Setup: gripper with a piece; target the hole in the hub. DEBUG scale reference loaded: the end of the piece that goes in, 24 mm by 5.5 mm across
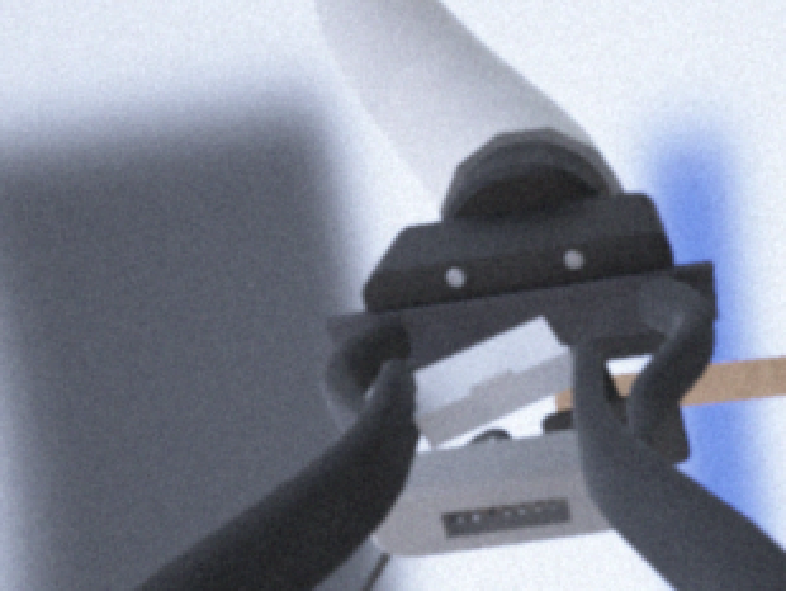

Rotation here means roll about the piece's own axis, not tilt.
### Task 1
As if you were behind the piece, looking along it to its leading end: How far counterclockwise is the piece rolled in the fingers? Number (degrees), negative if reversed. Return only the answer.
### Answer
13
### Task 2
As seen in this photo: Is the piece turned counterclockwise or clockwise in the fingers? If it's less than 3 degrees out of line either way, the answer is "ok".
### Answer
counterclockwise
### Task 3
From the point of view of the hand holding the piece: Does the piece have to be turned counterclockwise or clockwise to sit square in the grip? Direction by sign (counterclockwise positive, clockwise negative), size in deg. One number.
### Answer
-13
